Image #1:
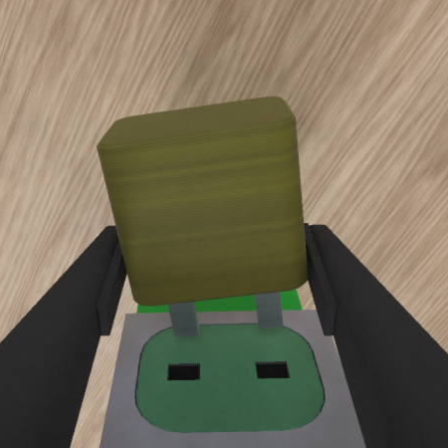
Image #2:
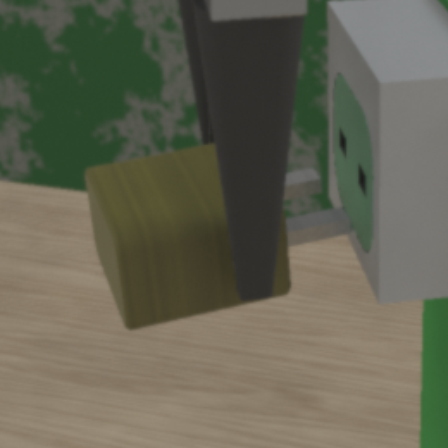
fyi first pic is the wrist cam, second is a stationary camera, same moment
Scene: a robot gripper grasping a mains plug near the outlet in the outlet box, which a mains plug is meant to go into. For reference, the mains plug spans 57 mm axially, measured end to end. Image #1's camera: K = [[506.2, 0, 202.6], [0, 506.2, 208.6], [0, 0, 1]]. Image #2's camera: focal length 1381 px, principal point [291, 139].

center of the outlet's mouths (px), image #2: [352, 160]
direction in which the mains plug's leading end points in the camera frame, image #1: [0.15, 0.91, 0.39]
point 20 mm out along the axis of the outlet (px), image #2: [270, 168]
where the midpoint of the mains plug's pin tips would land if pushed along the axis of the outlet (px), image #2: [351, 197]
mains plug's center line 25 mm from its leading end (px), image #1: [215, 245]
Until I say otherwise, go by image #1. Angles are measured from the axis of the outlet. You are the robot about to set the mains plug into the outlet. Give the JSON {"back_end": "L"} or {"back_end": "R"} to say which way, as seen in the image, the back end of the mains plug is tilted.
{"back_end": "L"}
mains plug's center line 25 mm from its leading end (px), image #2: [234, 219]
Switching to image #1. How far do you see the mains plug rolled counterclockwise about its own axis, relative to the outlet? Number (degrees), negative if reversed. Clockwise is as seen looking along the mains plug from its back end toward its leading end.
-1.7
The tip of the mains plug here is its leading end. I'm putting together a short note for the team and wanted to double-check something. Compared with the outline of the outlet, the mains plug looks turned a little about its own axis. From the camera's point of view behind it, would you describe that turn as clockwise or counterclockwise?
Clockwise
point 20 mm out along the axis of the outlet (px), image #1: [228, 305]
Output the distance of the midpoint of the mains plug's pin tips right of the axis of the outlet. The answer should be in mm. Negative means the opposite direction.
+0.1
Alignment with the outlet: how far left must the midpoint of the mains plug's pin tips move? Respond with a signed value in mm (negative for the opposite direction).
+0.1
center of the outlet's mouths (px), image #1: [228, 370]
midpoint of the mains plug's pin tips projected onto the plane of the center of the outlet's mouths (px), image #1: [228, 342]
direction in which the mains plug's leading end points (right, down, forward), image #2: [0.95, -0.19, 0.24]
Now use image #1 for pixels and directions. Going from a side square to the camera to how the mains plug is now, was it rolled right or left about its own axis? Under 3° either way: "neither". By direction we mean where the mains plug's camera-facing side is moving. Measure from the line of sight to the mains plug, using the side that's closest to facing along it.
left
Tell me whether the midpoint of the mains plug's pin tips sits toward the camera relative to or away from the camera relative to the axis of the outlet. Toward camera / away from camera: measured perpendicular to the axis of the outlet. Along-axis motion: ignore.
away
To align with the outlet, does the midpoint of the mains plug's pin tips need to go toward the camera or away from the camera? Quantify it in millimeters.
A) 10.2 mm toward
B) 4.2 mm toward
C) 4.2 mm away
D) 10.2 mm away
A
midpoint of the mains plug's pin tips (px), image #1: [228, 329]
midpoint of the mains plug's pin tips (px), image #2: [333, 199]
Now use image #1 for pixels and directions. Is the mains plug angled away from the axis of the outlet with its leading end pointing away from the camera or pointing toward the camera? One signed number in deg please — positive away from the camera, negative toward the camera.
-2.8
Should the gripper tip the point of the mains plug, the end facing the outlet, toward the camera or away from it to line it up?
Away from it
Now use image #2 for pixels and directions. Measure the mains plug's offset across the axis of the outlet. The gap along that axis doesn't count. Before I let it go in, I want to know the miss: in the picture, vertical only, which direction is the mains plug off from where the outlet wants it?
Down
